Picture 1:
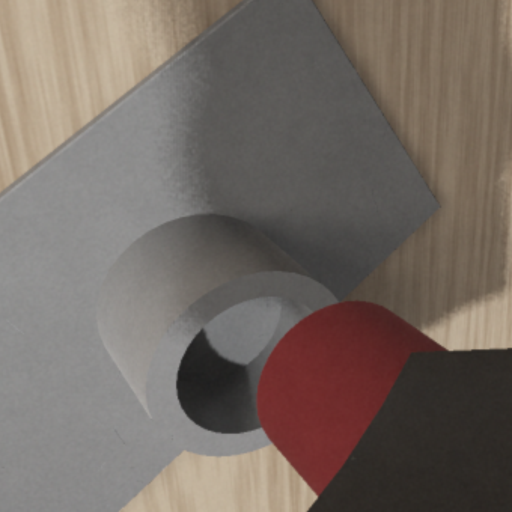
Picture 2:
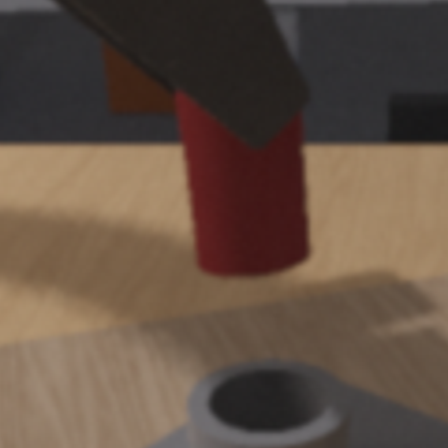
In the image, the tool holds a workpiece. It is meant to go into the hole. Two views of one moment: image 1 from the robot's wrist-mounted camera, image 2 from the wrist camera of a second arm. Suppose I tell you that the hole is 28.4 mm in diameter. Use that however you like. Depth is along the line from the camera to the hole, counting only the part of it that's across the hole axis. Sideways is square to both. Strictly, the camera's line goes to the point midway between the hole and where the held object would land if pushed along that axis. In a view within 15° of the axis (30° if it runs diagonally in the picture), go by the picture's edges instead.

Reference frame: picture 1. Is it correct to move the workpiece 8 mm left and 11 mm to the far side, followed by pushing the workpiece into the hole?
No. Tilt the workpiece's tail end 6.4° to the far side, pivoting on its tip. Then make that move, and slide it straight in.
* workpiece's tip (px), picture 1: (339, 380)
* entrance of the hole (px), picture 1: (255, 366)
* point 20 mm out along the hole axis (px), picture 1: (307, 425)
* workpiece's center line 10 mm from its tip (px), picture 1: (372, 409)
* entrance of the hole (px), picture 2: (268, 399)
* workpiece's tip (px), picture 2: (254, 259)
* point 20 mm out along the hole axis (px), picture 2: (266, 322)
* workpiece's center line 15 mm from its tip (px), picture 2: (247, 193)
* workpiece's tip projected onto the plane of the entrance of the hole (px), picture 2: (257, 370)
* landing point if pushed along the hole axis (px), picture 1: (257, 299)
